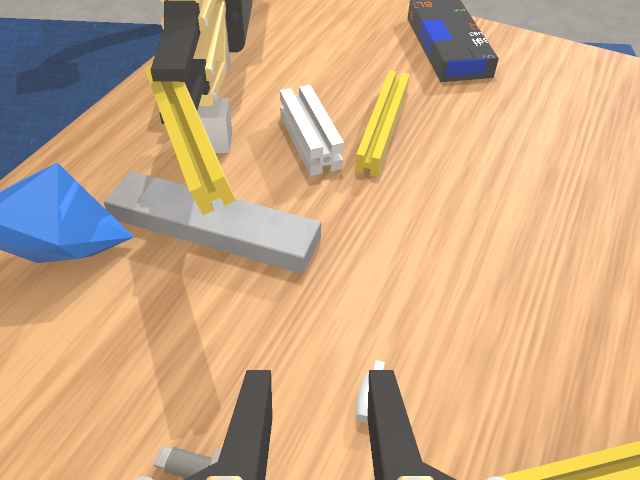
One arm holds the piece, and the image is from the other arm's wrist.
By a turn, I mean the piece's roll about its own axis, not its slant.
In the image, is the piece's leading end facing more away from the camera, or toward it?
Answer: Toward
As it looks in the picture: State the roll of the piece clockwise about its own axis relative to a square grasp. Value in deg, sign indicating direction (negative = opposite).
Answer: -14
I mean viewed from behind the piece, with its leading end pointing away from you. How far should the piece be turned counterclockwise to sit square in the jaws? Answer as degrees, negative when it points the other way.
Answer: 14
